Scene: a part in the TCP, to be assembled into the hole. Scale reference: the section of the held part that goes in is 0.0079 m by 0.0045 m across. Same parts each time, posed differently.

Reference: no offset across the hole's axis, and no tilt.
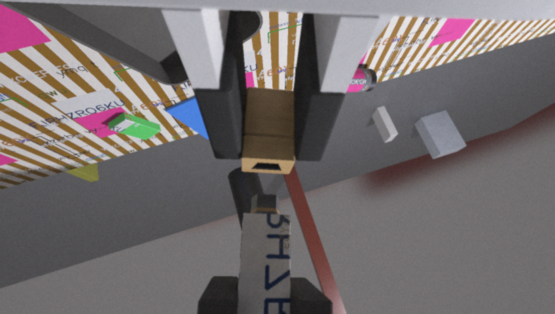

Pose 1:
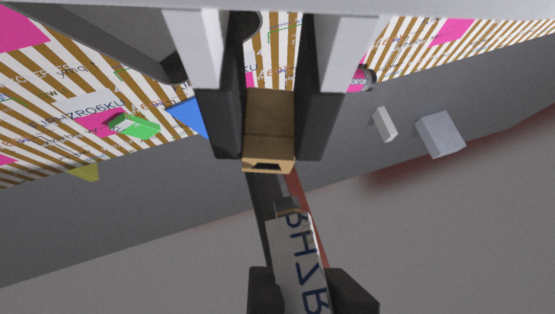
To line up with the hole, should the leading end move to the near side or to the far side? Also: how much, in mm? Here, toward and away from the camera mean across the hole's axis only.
5.3 mm to the near side
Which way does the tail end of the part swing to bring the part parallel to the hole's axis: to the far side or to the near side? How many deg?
1° to the near side
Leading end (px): [284, 199]
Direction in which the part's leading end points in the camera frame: [-0.20, -0.91, 0.36]
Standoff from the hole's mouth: 8.1 mm
